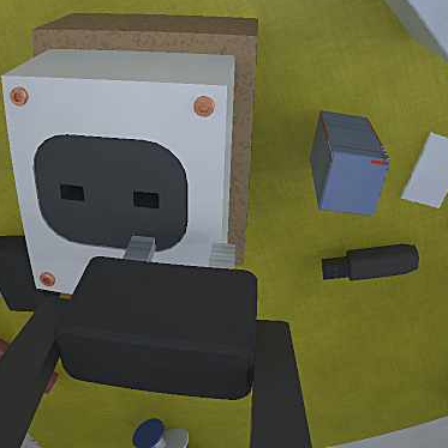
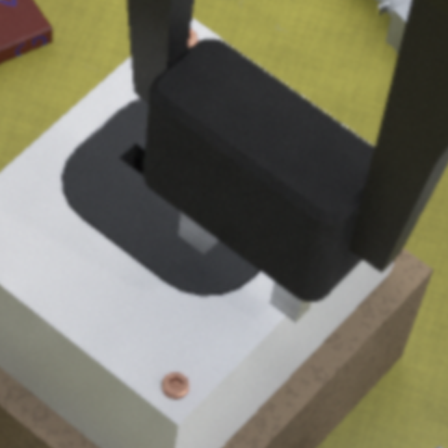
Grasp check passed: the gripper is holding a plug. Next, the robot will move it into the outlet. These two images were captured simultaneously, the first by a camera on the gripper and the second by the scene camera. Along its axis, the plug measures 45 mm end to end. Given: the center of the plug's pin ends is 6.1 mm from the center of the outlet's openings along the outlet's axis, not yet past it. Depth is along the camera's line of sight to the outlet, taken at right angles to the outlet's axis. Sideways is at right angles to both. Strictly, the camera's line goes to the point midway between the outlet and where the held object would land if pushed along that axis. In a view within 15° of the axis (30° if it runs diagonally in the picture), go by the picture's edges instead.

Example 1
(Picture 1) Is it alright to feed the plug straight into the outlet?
Not yet. Shift the plug 24.5 mm to the left and 1.1 mm nearer to the camera. Then push it straight in.
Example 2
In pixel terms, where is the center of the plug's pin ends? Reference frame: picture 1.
[183, 245]
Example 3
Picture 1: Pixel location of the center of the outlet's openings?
[108, 196]
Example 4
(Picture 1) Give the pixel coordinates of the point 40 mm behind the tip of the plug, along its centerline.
[155, 352]
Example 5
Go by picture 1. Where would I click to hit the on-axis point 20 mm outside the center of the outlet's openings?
[85, 235]
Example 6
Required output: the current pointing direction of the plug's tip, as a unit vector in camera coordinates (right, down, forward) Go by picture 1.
[0.07, -0.34, 0.94]
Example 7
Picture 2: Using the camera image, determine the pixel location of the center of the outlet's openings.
[183, 192]
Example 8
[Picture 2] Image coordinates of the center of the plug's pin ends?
[243, 273]
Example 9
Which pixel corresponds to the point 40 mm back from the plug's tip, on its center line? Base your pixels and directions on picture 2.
[266, 142]
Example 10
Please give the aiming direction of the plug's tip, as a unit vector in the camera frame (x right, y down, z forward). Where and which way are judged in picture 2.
[-0.03, 0.44, 0.90]
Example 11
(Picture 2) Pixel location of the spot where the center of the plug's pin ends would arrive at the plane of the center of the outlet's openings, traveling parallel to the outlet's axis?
[239, 290]
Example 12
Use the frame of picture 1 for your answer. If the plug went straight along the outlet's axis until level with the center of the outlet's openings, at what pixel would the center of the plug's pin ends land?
[186, 233]
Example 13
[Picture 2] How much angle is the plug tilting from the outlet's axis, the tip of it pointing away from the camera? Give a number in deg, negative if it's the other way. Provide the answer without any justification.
0.0
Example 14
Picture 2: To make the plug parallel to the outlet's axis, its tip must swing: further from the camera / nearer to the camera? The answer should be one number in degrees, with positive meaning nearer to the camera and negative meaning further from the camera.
0.0
